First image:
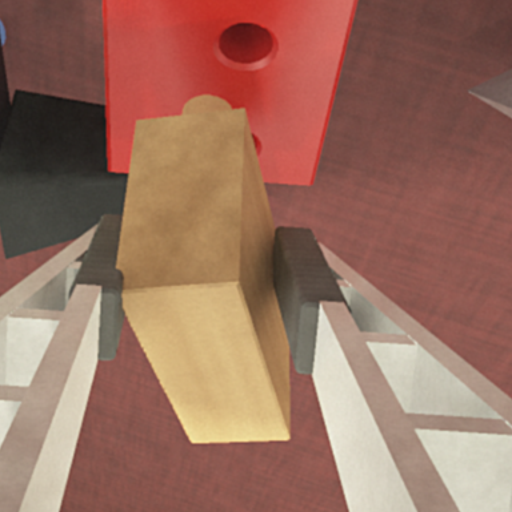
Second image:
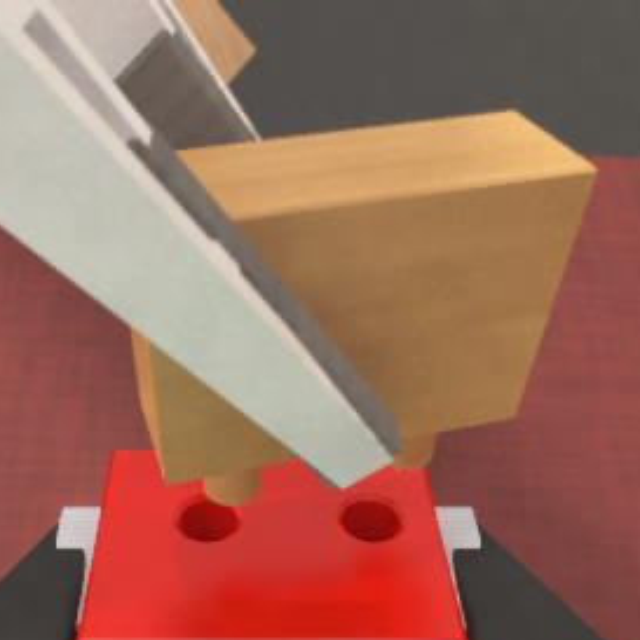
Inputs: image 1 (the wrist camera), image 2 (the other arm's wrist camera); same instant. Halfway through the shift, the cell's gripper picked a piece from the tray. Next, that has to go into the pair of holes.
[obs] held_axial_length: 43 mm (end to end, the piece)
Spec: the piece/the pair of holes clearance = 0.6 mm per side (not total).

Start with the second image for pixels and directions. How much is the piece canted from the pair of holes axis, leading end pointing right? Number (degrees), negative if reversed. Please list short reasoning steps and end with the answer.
Leading end at (319, 470)
30 mm back along its center line: (337, 281)
If it were straight, that would be at (339, 279)
The difference has a component of 2.0 px left
At about 8.51 px/mm, that's 2.0 / 8.51 = 0.2 mm
Its tail end leans asin(0.2 / 30) = 0° that way
Answer: 0
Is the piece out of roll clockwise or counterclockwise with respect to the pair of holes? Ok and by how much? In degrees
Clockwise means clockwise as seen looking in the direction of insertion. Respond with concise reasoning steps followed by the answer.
Across its leading end, its midline runs from (205, 493) to (427, 449)
Matched to the pair of holes, that would run from (202, 471) to (437, 470)
So it's rolled about 16° counterclockwise
Answer: Counterclockwise, 16°
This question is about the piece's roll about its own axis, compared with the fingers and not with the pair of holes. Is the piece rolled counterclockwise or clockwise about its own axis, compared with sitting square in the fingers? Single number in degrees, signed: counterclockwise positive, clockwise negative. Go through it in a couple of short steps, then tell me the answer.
Across its leading end, its midline runs from (205, 493) to (427, 449)
Square in the fingers, that would run from (202, 471) to (437, 470)
So it's rolled about 16° counterclockwise
Answer: 16
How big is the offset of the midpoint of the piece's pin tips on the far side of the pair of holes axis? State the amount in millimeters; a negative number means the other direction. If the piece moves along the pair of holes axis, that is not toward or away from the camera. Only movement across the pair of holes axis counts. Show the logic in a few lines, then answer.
The second image: leading end at (319, 470), pair of holes at (289, 516)
The first image: leading end at (222, 161), pair of holes at (238, 100)
Let g be the gap along the axis, d the offset away from the second image's camera, and s the offset to the right in the second image
s ≈ 4.0 mm
In the second image it looks 7.1 mm out along the axis: 0.71 g + 0.71 d - 0.02 s = 7.1
In the first image it looks -2.6 mm across the axis (right is positive): 0.98 d - 0.18 s = -2.6
Solving: g = 12.0 mm, d = -1.9 mm
Answer: -1.9
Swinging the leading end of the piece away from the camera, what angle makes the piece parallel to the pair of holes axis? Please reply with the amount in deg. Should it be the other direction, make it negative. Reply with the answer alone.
-1
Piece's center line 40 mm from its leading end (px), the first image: (212, 356)
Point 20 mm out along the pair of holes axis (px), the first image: (236, 183)
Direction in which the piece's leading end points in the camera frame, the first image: [0.07, -0.77, 0.63]
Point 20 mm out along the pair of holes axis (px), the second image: (296, 418)
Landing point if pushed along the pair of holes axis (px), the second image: (313, 527)
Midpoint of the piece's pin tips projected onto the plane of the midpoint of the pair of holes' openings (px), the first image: (224, 113)
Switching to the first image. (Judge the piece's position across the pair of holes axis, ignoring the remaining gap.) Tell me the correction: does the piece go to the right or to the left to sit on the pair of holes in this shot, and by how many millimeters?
To the right, 2.6 millimeters
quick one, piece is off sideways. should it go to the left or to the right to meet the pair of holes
to the right
